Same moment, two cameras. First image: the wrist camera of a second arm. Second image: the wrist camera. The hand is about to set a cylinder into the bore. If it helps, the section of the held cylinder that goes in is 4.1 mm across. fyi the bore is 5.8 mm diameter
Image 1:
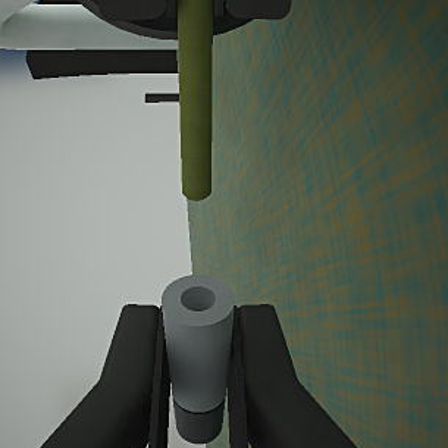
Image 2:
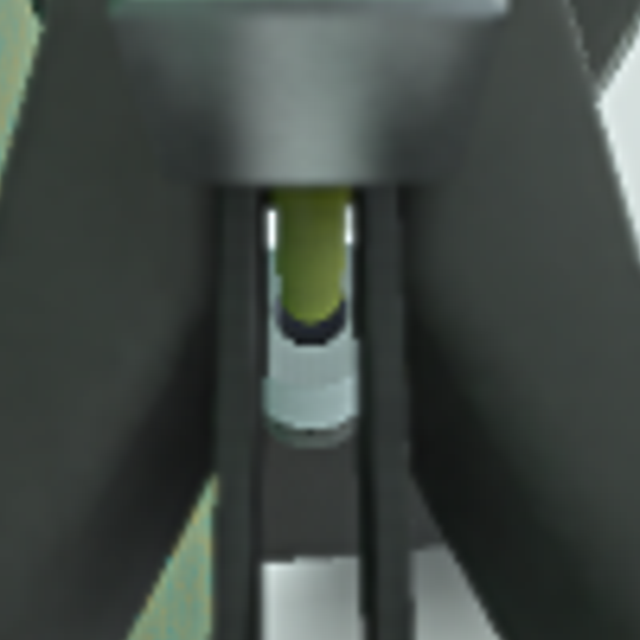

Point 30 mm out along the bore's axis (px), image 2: (310, 216)
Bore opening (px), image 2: (311, 310)
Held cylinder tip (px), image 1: (196, 196)
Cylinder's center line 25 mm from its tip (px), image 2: (309, 198)
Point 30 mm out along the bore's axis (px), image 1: (196, 118)
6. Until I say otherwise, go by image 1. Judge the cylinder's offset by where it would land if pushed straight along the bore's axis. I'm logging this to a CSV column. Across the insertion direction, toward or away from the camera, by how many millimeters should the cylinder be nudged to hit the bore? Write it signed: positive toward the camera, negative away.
2.3
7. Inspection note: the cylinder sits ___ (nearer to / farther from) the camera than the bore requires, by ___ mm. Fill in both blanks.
Farther from, 2.3 mm
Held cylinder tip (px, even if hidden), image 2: (310, 293)
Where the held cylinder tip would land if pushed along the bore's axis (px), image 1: (197, 288)
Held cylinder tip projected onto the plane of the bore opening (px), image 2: (310, 339)
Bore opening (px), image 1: (198, 298)
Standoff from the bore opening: 17.9 mm
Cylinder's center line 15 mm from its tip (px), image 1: (195, 91)
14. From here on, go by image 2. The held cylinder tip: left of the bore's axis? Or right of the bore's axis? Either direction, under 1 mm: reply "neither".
neither
